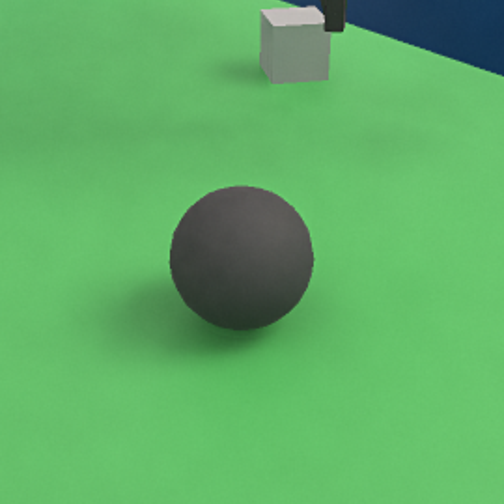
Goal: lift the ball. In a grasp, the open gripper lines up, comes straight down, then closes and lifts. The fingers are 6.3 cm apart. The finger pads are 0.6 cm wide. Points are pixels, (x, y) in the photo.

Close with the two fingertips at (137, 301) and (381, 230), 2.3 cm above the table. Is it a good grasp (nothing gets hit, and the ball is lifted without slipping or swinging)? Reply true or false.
false
